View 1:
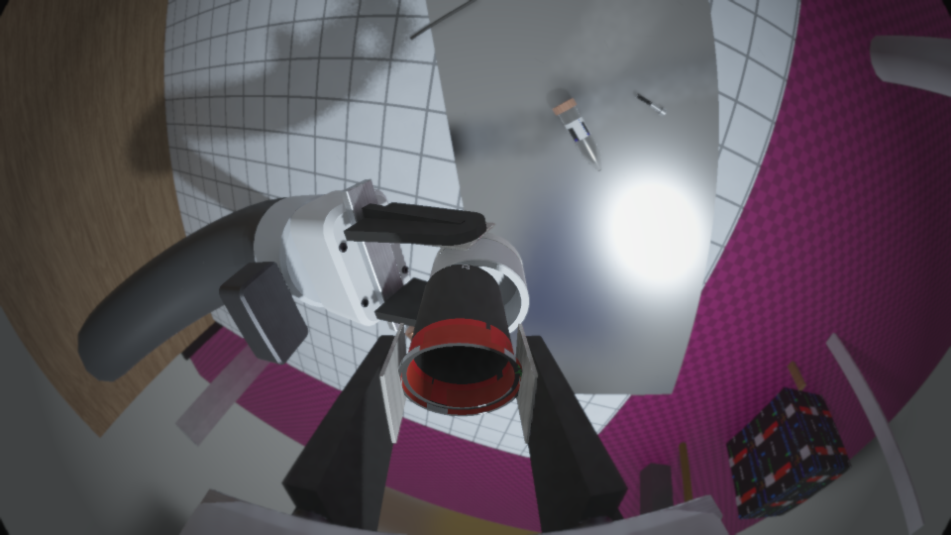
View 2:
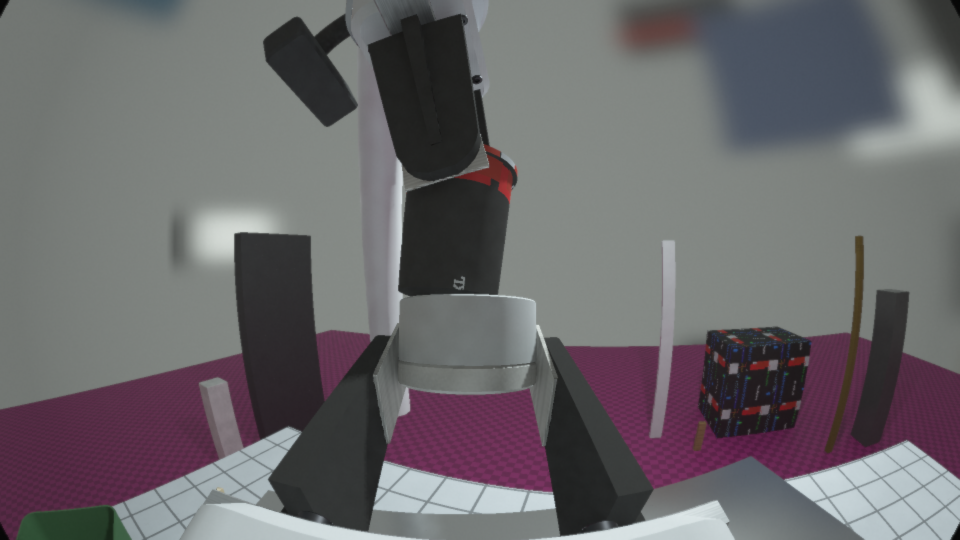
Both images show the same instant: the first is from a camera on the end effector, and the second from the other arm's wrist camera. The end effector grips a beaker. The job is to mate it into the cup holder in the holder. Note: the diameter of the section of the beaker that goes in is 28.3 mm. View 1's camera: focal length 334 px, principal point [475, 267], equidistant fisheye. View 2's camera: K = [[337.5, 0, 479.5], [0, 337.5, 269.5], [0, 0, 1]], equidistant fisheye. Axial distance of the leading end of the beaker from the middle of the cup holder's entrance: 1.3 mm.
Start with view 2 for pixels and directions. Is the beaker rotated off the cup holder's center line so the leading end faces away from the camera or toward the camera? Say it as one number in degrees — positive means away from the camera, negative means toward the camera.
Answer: -1
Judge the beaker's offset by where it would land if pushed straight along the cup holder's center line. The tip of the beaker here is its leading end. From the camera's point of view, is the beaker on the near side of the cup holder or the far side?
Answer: The near side.
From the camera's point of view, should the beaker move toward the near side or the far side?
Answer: Toward the far side.
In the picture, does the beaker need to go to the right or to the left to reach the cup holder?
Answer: It needs to go to the right.
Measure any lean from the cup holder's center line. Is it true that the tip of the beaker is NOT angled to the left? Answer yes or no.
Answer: no
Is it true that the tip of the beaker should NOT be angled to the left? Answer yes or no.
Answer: yes
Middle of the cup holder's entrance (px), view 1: [476, 304]
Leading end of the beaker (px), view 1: [462, 296]
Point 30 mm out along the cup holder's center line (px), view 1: [474, 362]
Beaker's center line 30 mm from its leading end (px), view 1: [461, 358]
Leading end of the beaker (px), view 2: [447, 296]
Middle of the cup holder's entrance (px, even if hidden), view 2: [467, 302]
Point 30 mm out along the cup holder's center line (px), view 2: [469, 207]
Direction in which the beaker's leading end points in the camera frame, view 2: [-0.08, 0.97, -0.23]
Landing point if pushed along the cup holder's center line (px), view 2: [447, 300]
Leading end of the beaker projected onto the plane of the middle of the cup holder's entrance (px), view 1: [462, 294]
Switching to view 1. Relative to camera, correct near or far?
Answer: Far
